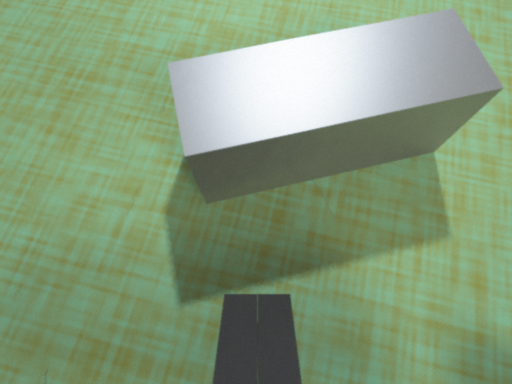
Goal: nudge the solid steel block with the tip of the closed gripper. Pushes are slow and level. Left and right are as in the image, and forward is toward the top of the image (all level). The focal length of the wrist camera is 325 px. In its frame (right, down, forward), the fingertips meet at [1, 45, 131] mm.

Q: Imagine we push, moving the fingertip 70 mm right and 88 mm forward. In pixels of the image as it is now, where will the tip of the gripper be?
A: [397, 115]

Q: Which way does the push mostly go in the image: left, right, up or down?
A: up

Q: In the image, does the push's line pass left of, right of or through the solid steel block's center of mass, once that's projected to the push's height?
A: Right of it

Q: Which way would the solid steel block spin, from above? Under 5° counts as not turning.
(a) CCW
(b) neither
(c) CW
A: a

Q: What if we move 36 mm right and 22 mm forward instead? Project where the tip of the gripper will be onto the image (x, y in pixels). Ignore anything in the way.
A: [341, 247]

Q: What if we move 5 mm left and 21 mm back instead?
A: [244, 360]

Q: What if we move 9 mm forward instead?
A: [257, 280]
